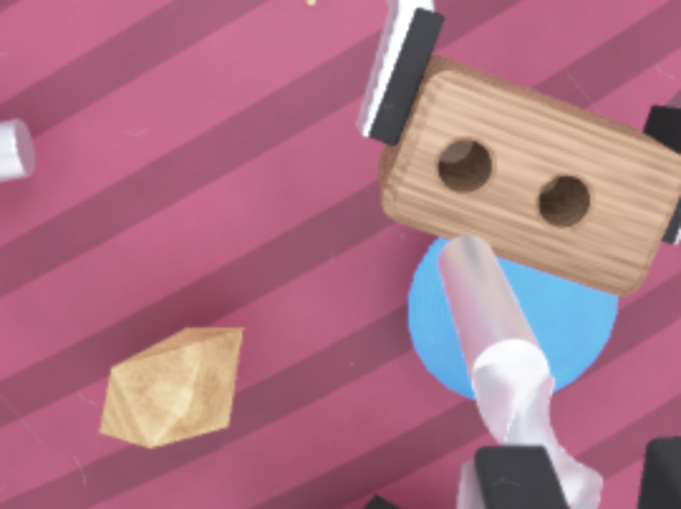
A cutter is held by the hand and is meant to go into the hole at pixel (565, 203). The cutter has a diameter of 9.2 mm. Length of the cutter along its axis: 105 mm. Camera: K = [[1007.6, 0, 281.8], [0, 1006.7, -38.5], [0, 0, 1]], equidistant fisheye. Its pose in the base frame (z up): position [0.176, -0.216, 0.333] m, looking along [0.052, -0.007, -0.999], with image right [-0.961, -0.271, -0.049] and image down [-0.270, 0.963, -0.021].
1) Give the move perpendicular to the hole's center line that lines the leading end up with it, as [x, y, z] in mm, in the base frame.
[-16.5, -11.0, 0.4]
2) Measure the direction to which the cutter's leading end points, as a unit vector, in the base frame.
[0.00, -0.03, -1.00]
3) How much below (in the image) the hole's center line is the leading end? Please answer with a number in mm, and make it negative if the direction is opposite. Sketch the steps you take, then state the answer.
Leading end at (465, 261), hole at (565, 203)
Gap along the axis ≈ 12.7 mm
Pushed straight in, it lands at (457, 239)
Its miss has a component of 34.0 px toward the bottom of the picture
Scale that way ≈ 5.52 px/mm
Offset = 34.0 / 5.52 = 6.2 mm
=> +6.2
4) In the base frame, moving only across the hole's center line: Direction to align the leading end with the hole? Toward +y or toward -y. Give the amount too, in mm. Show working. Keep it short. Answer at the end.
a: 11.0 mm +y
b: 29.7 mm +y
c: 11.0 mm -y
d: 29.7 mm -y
Move to the right ≈ 18.8 mm, along [-0.96, -0.27, 0.01]
Move toward the bottom of the picture ≈ -6.2 mm, along [-0.27, 0.96, -0.03]
y: 18.8 × -0.27 + -6.2 × 0.96 = -11.0 mm
=> c
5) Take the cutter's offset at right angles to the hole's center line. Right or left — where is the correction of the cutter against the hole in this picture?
Right
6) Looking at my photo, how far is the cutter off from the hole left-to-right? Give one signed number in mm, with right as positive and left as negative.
-18.8 mm
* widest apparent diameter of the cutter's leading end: 46 px
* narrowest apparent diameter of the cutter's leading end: 42 px
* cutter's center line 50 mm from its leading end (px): (514, 389)
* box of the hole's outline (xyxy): [539, 176, 591, 228]
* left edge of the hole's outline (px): (539, 203)
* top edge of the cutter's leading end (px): (466, 239)
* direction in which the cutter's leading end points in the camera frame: [0.06, -0.01, 1.00]
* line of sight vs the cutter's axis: 19°
